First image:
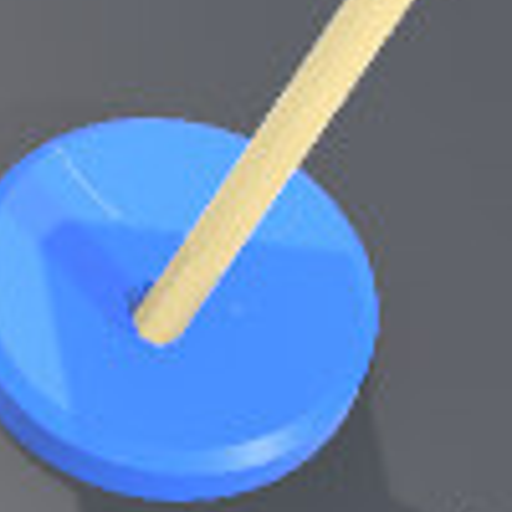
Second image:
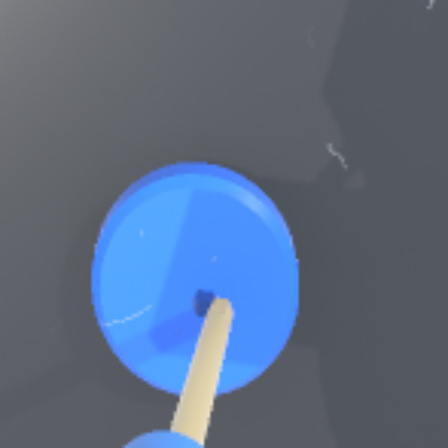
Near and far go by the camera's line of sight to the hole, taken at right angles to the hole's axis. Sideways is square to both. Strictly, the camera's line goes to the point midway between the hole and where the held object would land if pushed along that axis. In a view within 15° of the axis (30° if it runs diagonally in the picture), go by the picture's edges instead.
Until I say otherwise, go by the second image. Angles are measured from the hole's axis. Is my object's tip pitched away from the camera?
Yes.
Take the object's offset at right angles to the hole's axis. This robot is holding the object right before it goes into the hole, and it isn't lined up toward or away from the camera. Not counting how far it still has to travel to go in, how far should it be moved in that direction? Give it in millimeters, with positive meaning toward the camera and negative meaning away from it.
+1 mm
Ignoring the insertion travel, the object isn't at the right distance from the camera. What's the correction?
Bring it closer to the camera.
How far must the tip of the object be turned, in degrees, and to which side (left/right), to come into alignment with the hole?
4 degrees, left
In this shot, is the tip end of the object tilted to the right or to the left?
It's tilted to the right.
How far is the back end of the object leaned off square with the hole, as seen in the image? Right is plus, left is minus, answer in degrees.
-4°
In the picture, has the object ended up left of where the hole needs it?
No
